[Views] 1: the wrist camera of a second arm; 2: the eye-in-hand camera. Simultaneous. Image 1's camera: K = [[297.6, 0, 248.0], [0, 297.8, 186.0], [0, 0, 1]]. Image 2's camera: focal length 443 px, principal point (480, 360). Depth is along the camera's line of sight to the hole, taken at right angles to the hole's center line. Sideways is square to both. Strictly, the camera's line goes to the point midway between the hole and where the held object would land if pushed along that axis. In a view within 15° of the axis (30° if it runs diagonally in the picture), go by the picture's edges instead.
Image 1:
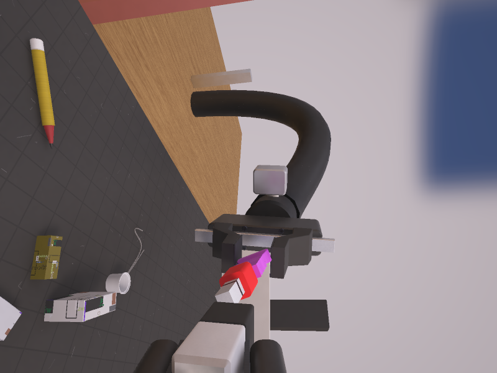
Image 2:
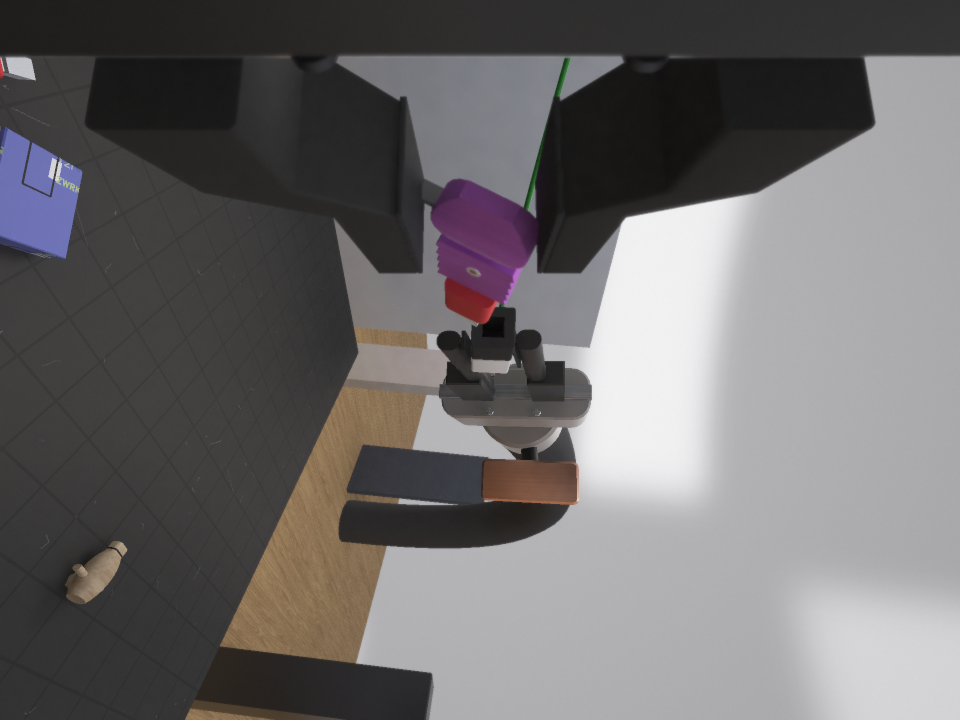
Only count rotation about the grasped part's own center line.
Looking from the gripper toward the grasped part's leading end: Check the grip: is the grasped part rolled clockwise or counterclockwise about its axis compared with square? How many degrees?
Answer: clockwise, 26°
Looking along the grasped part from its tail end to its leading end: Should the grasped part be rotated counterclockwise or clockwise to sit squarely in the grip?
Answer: counterclockwise
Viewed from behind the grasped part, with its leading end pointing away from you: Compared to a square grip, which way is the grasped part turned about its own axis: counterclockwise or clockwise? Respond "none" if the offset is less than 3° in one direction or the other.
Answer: clockwise
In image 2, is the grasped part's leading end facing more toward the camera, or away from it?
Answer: away
